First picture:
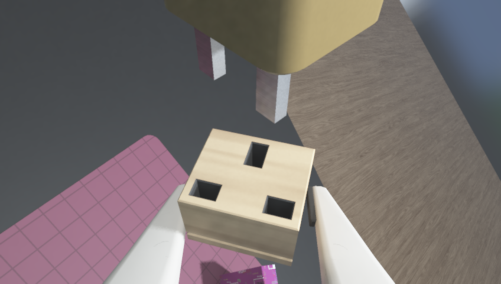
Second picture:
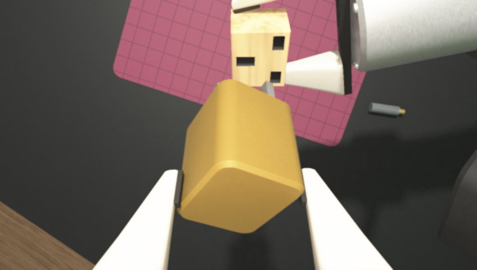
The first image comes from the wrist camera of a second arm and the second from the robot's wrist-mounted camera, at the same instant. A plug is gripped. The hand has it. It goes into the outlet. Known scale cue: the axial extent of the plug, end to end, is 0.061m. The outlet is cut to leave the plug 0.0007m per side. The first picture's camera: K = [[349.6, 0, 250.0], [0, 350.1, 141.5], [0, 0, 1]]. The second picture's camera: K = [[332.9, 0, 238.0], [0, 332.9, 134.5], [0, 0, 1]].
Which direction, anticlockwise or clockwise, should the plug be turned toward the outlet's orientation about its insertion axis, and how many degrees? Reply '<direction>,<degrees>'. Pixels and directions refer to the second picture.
anticlockwise,31
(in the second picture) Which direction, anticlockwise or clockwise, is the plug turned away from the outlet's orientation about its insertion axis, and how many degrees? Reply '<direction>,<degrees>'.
clockwise,31
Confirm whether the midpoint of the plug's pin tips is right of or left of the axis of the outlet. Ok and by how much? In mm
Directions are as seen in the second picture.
12.3 mm left
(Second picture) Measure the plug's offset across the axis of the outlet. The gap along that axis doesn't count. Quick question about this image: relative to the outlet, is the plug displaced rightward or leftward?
It's displaced leftward.
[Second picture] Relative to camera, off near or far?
Near
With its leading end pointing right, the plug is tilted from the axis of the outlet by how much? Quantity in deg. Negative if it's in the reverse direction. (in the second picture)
0
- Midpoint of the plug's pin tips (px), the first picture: (266, 76)
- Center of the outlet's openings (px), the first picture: (250, 172)
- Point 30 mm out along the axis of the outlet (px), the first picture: (250, 97)
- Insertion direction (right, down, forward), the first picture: [0.00, 0.67, 0.74]
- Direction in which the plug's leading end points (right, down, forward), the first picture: [0.00, 0.66, 0.75]
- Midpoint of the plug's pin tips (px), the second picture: (236, 93)
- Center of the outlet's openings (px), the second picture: (259, 61)
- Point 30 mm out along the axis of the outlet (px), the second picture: (262, 98)
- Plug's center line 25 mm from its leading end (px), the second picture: (237, 131)
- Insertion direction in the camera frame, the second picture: [-0.01, -0.74, 0.67]
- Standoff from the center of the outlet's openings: 27.5 mm
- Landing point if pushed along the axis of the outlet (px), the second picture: (236, 60)
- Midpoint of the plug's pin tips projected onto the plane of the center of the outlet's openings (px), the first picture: (263, 144)
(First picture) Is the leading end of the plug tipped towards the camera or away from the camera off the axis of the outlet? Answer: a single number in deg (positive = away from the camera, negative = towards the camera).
0
